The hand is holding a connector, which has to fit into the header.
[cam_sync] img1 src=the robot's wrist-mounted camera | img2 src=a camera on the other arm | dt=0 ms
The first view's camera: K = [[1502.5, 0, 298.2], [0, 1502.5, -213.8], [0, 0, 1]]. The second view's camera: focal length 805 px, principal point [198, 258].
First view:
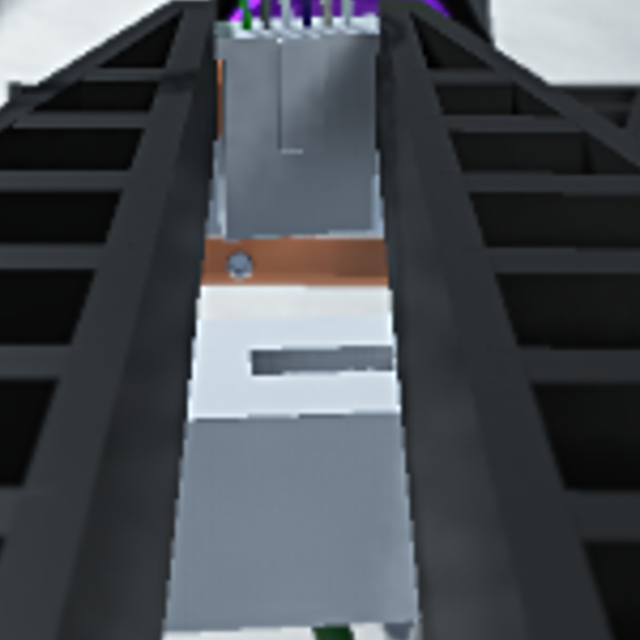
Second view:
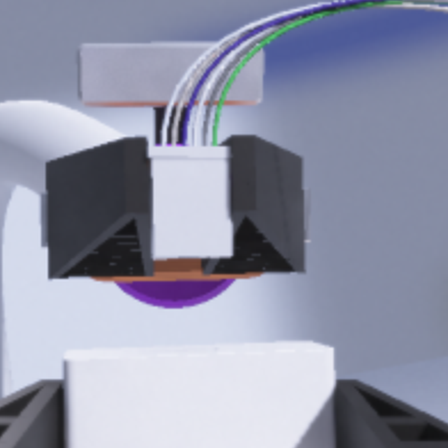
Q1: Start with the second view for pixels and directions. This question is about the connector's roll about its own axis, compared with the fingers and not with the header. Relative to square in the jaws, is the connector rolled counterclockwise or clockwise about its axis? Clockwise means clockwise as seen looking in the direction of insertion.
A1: counterclockwise

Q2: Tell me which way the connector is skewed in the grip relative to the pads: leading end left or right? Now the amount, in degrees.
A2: 0°

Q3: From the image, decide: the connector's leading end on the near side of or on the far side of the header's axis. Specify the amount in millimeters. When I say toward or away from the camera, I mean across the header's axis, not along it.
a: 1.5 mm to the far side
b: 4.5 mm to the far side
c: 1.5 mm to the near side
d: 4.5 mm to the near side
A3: b

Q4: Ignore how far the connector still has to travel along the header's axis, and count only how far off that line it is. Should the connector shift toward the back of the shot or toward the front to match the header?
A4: Toward the front

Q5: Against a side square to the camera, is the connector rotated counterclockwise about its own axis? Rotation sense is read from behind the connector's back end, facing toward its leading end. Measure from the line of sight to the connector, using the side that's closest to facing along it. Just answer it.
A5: yes

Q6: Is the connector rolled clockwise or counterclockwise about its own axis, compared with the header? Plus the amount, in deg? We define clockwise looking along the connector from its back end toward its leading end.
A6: 3° counterclockwise
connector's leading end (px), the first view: [295, 227]
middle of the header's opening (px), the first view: [323, 359]
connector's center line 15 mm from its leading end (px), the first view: [296, 86]
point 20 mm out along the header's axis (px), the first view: [325, 182]
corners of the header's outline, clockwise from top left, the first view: [249, 350], [391, 344], [398, 369], [251, 375]
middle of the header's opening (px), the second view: [179, 350]
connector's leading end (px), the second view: [191, 258]
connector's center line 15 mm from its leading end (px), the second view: [189, 180]
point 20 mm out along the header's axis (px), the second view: [176, 243]
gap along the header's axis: 17.3 mm
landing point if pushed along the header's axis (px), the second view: [194, 347]
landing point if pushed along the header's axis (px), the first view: [294, 383]
